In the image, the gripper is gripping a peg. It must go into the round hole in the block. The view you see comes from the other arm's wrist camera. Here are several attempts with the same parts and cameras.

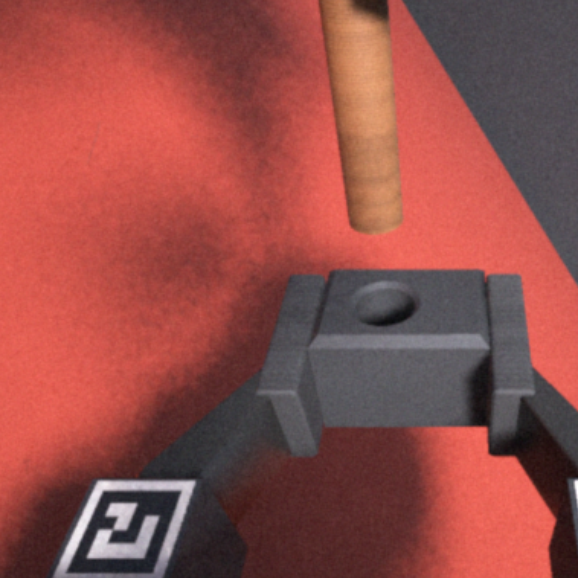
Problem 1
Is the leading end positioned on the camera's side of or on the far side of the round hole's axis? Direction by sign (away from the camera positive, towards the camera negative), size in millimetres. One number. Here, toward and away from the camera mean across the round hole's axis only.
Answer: 0

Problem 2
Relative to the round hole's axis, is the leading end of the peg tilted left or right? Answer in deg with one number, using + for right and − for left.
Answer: 0

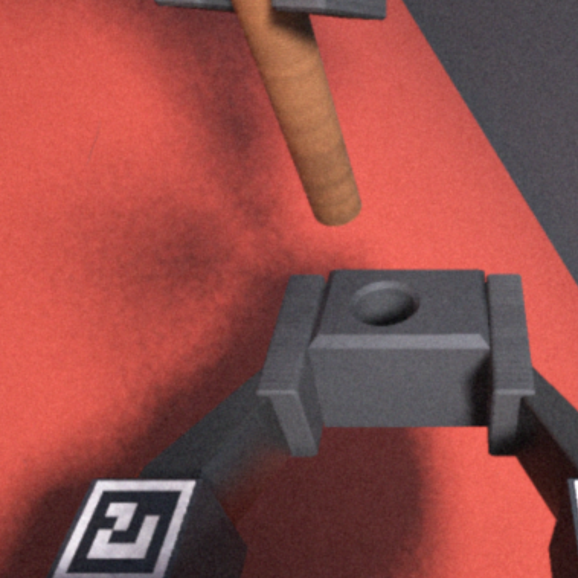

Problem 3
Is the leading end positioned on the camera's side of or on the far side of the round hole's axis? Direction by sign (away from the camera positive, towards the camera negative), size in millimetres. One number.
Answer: +12

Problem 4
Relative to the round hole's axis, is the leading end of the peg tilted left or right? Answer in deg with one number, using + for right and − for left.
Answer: +7

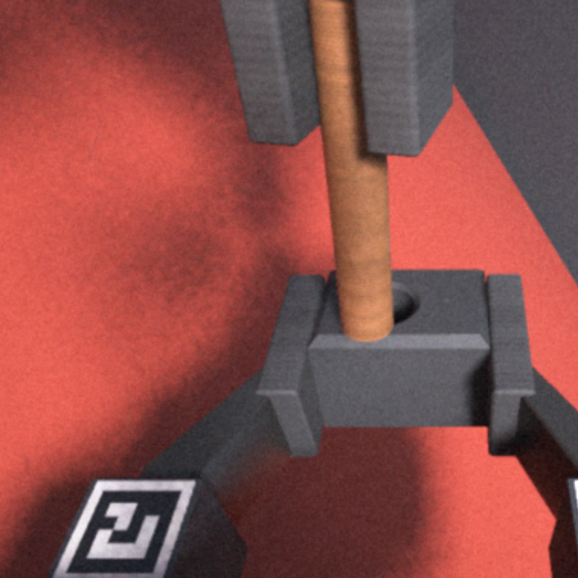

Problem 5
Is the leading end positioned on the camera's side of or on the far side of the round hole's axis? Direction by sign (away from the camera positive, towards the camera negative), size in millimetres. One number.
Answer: -7

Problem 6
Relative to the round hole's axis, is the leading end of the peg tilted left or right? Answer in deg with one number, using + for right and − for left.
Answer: -3

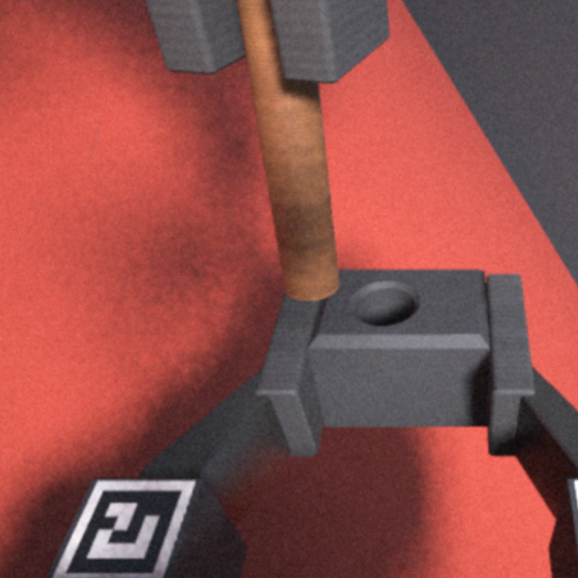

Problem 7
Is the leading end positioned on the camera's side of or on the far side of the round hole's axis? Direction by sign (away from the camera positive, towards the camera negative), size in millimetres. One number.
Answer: -5

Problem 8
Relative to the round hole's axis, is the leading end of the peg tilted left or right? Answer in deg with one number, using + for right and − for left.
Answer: -3
